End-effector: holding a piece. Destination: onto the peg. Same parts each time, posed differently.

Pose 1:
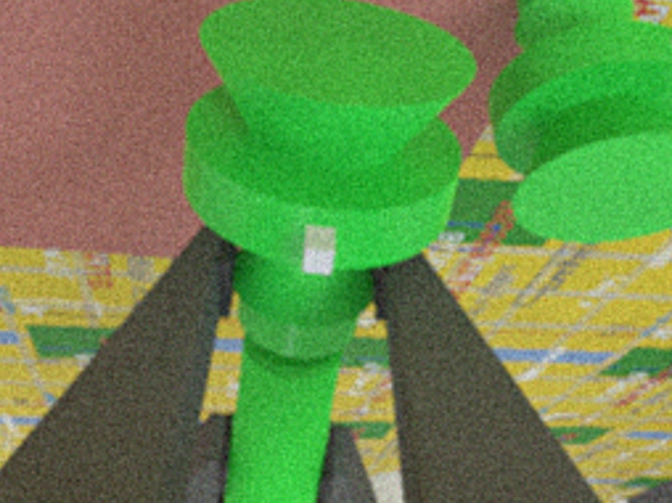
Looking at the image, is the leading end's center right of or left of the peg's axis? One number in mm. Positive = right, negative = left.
0.0
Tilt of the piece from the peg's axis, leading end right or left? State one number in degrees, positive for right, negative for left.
0
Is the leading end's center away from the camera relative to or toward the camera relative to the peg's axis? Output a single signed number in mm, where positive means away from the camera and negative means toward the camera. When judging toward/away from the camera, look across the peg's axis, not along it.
0.1
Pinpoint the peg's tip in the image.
(294, 335)
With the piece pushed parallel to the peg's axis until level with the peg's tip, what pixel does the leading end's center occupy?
(294, 335)
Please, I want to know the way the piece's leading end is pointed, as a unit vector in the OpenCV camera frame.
[-0.12, 0.88, 0.46]

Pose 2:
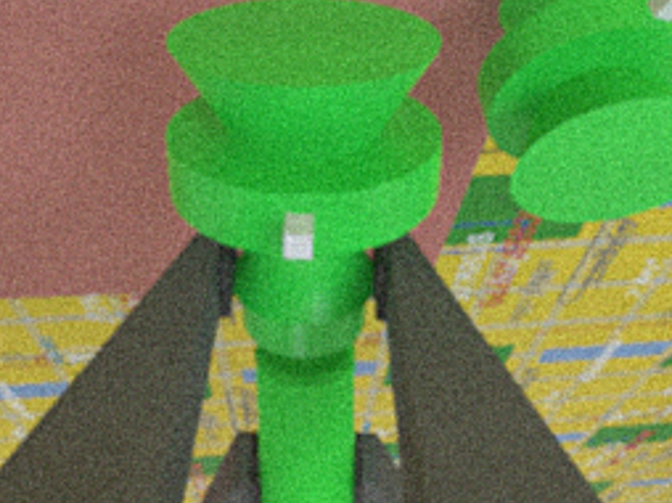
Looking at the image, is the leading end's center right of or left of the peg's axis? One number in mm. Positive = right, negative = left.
0.0
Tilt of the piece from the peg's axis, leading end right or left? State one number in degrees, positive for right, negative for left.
-1
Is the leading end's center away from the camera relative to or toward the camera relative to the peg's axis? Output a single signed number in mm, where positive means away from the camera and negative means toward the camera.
-0.1
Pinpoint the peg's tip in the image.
(304, 344)
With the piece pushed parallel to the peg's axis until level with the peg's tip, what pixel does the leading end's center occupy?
(304, 345)
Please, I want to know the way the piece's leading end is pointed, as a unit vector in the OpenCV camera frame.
[0.00, 0.91, 0.41]

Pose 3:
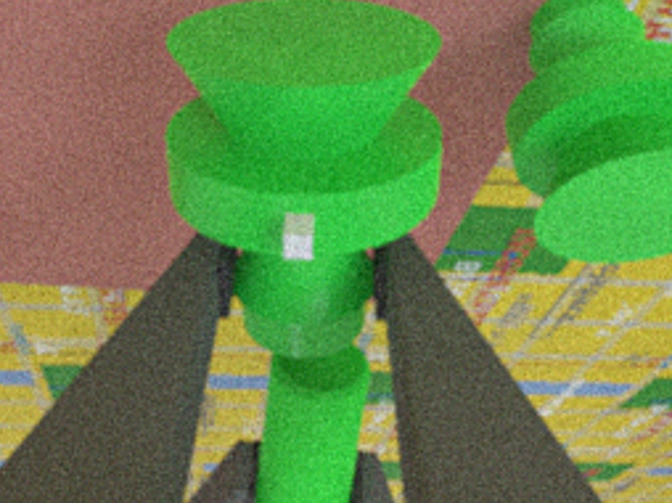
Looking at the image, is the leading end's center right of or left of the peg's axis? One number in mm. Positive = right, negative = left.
-4.9
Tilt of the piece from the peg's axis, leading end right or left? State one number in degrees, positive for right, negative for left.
6
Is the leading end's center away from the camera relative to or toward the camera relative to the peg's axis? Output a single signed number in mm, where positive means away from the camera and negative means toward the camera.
0.4
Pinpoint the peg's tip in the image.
(321, 359)
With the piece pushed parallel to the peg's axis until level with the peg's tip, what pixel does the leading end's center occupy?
(299, 354)
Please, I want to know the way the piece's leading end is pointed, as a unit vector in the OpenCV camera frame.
[0.00, 0.91, 0.41]

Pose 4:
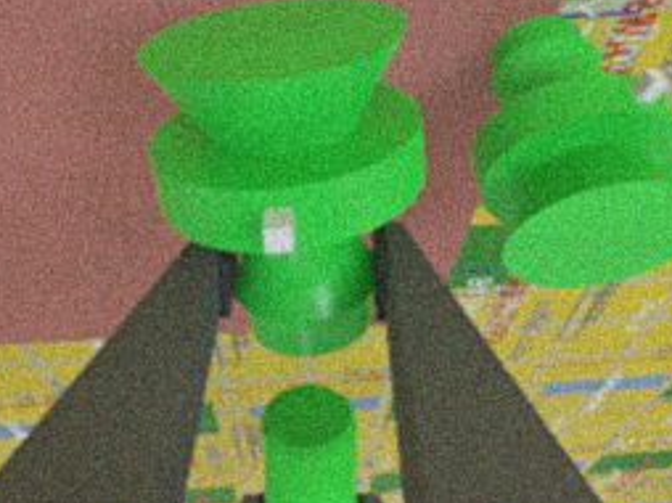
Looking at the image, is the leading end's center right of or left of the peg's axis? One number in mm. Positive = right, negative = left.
1.3
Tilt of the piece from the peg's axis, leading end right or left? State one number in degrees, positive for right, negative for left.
5
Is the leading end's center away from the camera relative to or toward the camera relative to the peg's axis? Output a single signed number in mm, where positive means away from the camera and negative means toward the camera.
-1.3
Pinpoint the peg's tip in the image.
(308, 414)
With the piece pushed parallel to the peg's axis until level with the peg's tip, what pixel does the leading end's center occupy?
(314, 418)
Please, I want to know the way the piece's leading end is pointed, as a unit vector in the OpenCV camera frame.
[0.12, 0.92, 0.39]

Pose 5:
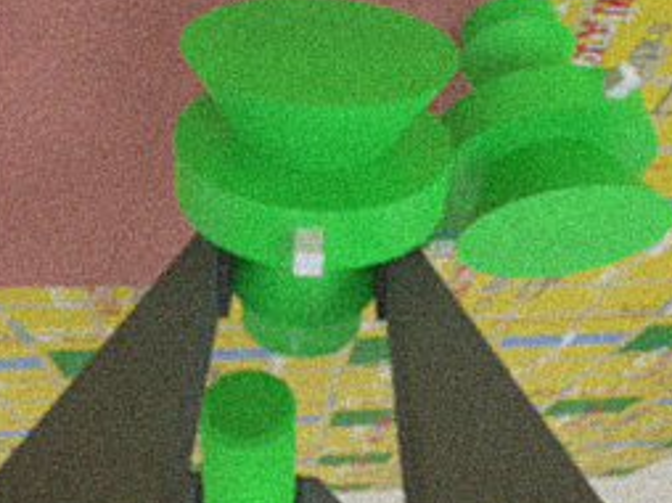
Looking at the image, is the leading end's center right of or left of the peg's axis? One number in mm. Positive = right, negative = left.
11.7
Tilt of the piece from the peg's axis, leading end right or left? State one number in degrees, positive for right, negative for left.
-2
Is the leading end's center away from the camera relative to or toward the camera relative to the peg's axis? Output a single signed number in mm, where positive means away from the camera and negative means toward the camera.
3.8
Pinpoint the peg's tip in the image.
(247, 402)
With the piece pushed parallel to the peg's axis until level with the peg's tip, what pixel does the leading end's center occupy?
(299, 388)
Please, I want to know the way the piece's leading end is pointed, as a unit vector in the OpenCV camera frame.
[-0.06, 0.88, 0.47]

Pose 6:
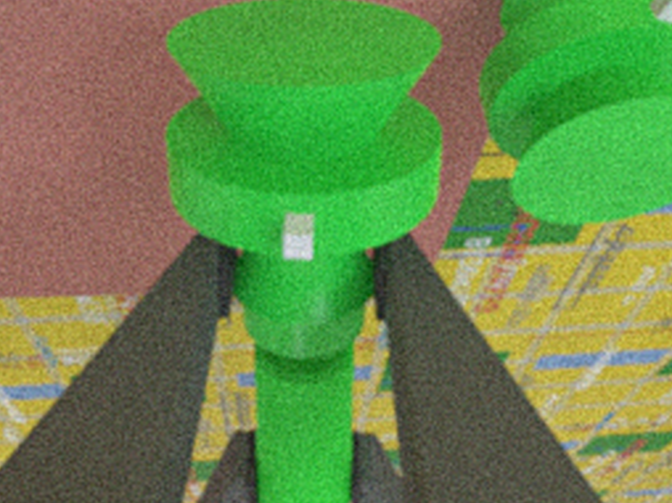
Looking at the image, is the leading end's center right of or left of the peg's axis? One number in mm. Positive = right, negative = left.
0.0
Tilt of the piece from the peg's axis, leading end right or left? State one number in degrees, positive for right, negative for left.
0
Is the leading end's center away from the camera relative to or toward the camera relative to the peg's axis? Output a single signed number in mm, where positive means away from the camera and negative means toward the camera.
0.0
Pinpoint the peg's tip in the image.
(304, 342)
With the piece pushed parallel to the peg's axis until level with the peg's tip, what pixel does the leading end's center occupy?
(304, 342)
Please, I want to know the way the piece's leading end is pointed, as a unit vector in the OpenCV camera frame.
[0.00, 0.91, 0.41]

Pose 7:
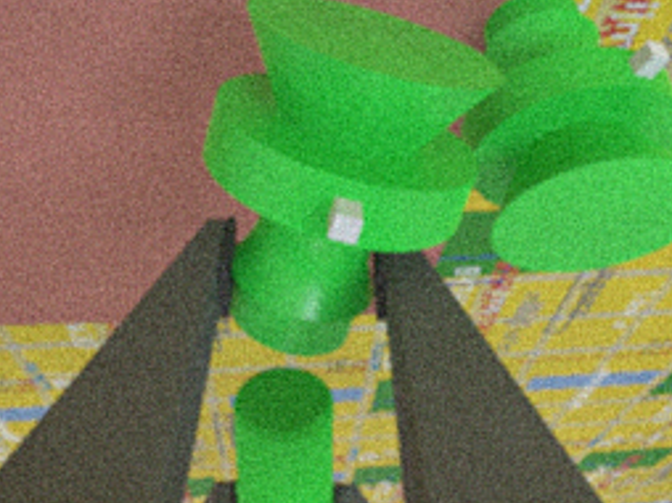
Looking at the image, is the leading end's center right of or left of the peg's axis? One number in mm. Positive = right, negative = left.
1.4
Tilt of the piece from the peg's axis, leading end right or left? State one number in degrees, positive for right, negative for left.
-15
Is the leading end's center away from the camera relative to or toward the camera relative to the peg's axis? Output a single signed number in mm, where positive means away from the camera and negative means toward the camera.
3.3
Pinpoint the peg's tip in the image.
(283, 397)
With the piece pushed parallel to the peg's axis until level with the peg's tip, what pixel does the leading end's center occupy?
(289, 386)
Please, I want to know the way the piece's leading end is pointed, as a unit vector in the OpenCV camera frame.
[-0.26, 0.91, 0.33]
